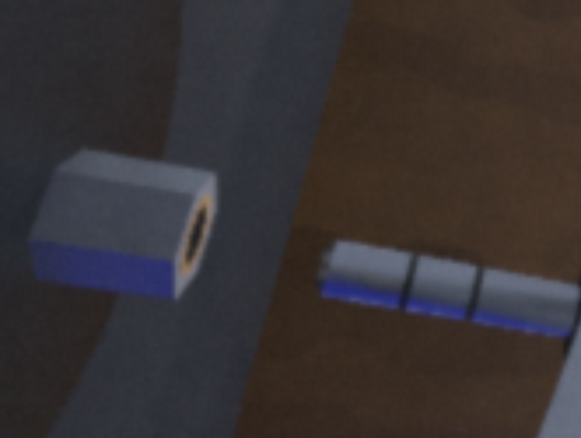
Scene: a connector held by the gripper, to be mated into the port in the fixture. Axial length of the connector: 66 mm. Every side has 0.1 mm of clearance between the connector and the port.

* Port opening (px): [196, 234]
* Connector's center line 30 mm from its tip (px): [578, 312]
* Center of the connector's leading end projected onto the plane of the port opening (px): [194, 246]
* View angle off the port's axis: 79°
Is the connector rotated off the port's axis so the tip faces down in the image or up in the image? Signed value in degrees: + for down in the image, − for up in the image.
-1
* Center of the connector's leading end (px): [321, 266]
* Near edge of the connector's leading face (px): [320, 266]
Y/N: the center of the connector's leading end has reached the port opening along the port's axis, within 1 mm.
No
